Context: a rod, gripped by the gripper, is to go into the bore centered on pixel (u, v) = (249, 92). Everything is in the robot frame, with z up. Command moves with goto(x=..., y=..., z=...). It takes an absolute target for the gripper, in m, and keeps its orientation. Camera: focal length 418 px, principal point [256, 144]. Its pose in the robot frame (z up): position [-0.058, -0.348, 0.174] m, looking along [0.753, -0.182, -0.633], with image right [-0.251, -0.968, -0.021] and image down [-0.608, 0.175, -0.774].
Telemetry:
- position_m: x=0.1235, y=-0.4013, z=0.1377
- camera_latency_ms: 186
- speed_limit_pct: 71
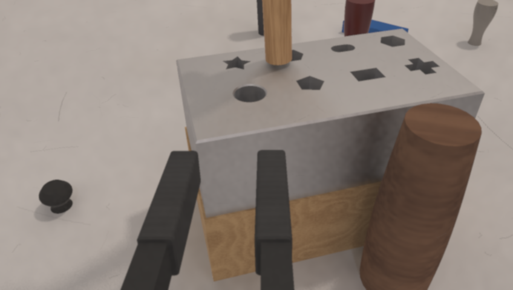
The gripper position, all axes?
x=0.1235, y=-0.4013, z=0.1377
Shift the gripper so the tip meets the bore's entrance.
goto(x=0.1001, y=-0.3808, z=0.1357)
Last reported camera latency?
186 ms
